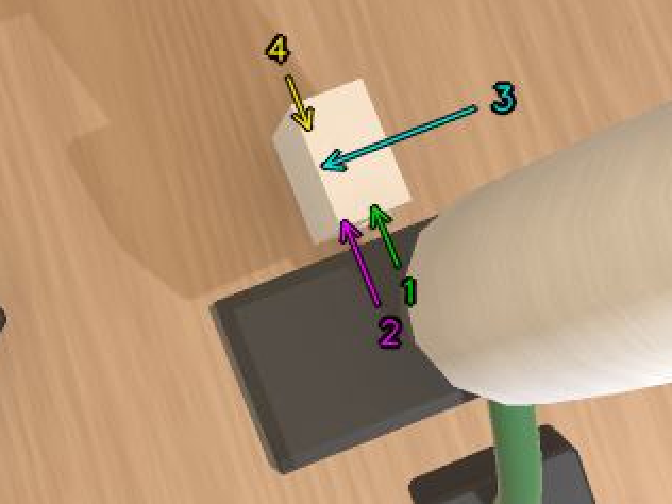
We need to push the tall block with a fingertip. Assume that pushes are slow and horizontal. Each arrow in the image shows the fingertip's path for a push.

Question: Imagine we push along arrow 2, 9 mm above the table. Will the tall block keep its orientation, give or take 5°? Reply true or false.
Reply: true
